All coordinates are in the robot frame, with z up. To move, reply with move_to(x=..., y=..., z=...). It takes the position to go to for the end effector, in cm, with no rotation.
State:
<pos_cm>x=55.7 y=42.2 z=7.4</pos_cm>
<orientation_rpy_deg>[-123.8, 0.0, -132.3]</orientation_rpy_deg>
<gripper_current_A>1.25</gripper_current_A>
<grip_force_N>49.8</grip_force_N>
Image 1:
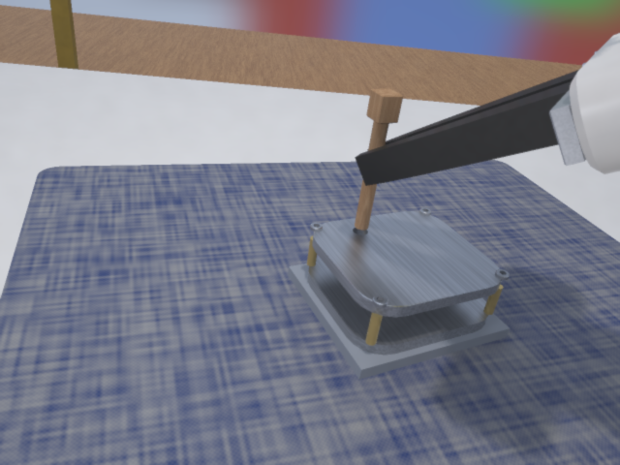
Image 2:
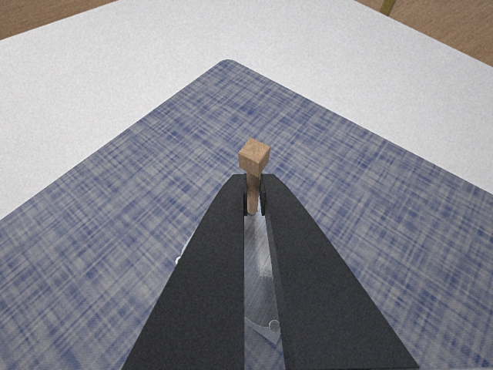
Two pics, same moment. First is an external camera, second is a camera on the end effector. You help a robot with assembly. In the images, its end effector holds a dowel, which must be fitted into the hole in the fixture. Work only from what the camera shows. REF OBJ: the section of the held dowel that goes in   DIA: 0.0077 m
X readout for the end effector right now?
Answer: 55.7
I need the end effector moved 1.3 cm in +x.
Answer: move_to(x=57.0, y=42.2, z=7.4)
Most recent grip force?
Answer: 49.8 N
